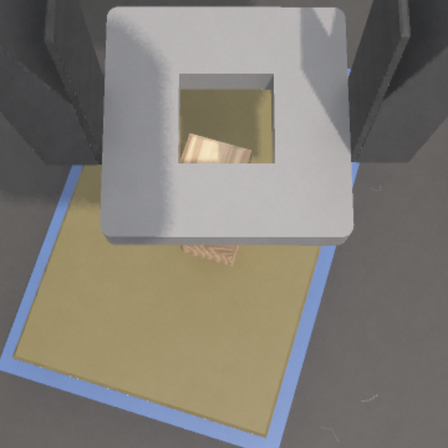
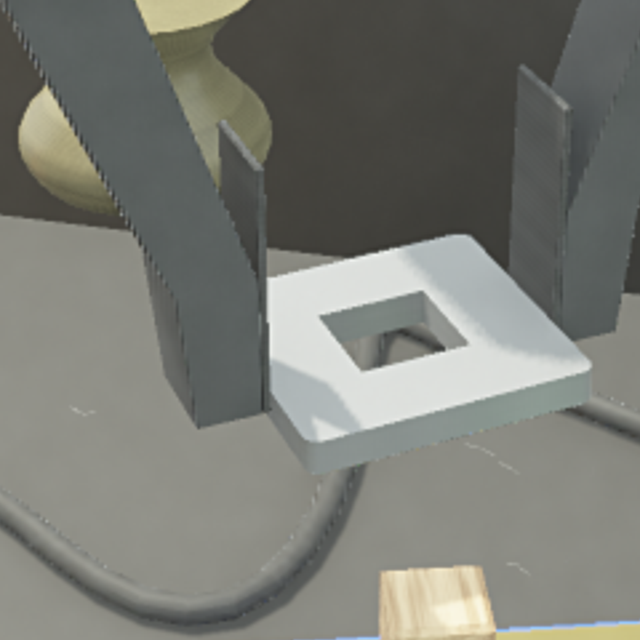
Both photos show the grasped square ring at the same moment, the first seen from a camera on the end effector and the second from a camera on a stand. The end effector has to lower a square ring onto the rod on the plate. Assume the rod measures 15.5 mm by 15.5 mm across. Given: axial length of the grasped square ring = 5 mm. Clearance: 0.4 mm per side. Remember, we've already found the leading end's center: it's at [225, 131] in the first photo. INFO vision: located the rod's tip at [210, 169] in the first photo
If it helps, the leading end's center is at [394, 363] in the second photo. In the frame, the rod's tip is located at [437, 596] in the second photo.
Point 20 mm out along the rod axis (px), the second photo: [440, 489]
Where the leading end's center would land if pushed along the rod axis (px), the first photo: [226, 204]
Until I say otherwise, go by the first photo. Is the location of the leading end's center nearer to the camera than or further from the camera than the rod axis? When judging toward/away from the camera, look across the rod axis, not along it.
Nearer
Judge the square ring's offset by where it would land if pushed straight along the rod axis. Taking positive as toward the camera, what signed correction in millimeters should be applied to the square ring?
-8.9 mm
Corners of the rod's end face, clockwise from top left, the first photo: [192, 136], [246, 151], [229, 203], [174, 187]
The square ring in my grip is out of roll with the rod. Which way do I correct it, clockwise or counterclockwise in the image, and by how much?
Clockwise, by 17.2°.
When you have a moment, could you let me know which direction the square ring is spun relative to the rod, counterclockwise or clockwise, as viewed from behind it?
Counterclockwise
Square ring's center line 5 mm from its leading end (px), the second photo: [393, 333]
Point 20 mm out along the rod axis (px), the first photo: [207, 130]
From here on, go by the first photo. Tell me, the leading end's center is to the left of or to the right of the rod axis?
Right
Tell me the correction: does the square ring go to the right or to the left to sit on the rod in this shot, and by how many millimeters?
To the left, 3.4 millimeters
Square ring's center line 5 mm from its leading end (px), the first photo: [226, 119]
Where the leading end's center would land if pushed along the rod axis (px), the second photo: [391, 568]
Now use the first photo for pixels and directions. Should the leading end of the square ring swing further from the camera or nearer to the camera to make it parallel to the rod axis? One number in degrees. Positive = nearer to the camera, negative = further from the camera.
1.3
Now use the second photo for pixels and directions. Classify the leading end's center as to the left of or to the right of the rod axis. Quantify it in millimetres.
Left, 7.1 mm
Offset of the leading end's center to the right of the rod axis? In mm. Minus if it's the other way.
-7.1
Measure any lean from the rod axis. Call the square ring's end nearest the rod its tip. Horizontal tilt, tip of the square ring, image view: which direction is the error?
Right
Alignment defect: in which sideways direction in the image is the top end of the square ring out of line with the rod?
Left
